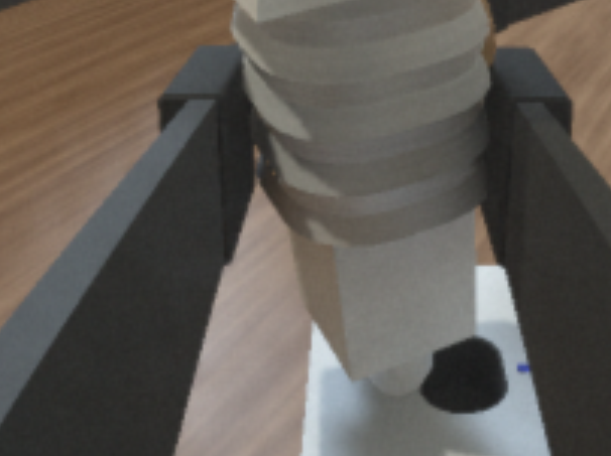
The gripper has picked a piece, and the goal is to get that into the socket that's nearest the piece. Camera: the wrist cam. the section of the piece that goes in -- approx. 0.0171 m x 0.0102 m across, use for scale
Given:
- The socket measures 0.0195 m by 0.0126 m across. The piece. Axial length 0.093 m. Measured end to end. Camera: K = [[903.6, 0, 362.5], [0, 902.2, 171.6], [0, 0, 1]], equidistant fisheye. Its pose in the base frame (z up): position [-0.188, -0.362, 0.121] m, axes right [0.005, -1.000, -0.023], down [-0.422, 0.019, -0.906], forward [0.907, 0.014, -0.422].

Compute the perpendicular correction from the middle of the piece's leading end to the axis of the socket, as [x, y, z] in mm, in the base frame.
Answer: [-0.4, -10.9, 0.0]
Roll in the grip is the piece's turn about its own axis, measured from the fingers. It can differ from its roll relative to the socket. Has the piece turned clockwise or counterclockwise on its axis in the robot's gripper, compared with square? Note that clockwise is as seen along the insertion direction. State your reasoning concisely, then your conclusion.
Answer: Across its lower end, its midline runs from [367, 375] to [413, 358]
Square in the fingers, that would run from [365, 368] to [415, 364]
So it's rolled about 24° counterclockwise
=> Counterclockwise
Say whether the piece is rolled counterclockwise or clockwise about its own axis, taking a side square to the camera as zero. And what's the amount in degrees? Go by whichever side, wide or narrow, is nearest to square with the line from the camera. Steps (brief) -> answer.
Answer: Across its lower end, its midline runs from [367, 375] to [413, 358]
Square to the camera, that would run from [365, 368] to [415, 364]
So it's rolled about 21° counterclockwise
=> Counterclockwise, 21°
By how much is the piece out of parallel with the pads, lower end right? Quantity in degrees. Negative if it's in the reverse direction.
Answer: 5
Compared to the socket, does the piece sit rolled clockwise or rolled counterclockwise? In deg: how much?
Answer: Counterclockwise, 23°
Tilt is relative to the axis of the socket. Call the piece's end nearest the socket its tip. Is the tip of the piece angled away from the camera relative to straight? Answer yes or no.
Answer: yes
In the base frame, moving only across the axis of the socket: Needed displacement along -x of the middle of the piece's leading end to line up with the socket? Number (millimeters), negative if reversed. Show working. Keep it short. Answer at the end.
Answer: Move right ≈ 10.9 mm, along [-0.06, -1.00, 0.00]
Move farther from the camera ≈ 0.3 mm, along [1.00, -0.06, 0.00]
x: 10.9 × -0.06 + 0.3 × 1.0 = -0.4 mm
=> 0.4
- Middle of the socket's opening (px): [461, 371]
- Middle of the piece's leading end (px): [390, 366]
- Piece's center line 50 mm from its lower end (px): [361, 74]
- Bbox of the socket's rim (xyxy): [419, 335, 504, 411]
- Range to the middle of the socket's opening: 14.1 cm
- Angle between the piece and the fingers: 79°
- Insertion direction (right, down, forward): [0.02, 0.91, 0.42]
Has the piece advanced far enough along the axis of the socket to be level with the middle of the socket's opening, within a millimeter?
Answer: Yes
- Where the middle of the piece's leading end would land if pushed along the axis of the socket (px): [390, 371]
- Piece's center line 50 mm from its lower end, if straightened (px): [387, 53]
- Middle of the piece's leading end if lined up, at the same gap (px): [461, 366]
